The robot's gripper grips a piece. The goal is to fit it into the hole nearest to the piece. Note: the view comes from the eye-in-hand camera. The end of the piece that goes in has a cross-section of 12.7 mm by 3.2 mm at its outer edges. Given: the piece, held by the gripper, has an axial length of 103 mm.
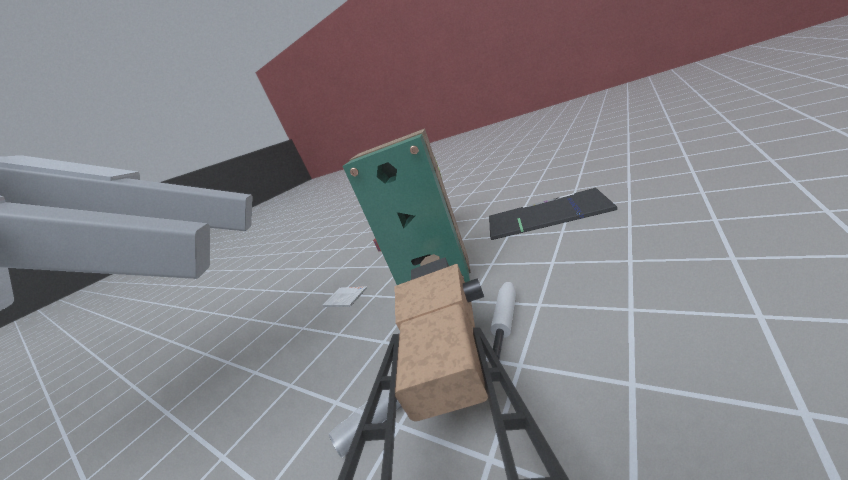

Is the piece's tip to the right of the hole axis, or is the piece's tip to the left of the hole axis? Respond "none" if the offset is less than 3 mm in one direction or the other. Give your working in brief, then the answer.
Tip at (430, 256), hole at (421, 259)
Gap along the axis ≈ 3.2 mm
Pushed straight in, it lands at (430, 254)
Its miss has a component of 7.8 px to the right
Scale that way ≈ 1.52 px/mm
Offset = 7.8 / 1.52 = 5.1 mm
Answer: right

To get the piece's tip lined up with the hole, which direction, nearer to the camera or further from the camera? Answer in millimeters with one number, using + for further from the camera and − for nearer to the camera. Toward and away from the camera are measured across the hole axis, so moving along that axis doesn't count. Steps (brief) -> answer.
Tip at (430, 256), hole at (421, 259)
Gap along the axis ≈ 3.2 mm
Pushed straight in, it lands at (430, 254)
Its miss has a component of 6.1 px nearer to the camera
Scale that way ≈ 1.35 px/mm
Offset = 6.1 / 1.35 = 4.5 mm
Answer: +4.5

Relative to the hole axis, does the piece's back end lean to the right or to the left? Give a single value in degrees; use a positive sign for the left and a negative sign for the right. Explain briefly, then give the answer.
Tip at (430, 256)
50 mm back along its center line: (433, 303)
If it were straight, that would be at (426, 303)
The difference has a component of 7.2 px to the right
At about 2.02 px/mm, that's 7.2 / 2.02 = 3.6 mm
Its back end leans asin(3.6 / 50) = 4° that way, so its tip points to the left
Answer: -4

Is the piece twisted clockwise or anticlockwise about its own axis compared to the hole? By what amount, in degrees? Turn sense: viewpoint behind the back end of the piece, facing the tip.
anticlockwise, 2°

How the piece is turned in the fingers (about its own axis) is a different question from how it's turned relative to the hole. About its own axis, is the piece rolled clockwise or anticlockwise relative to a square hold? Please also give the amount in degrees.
anticlockwise, 17°

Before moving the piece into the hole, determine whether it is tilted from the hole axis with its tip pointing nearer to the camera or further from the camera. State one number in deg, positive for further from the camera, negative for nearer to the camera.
0

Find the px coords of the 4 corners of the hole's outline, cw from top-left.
(410, 259), (430, 253), (433, 260), (413, 266)

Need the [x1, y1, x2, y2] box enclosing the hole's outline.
[410, 253, 433, 266]

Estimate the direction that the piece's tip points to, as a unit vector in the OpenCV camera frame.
[-0.02, -0.41, 0.91]

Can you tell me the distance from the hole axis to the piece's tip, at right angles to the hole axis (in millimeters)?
6.8 mm
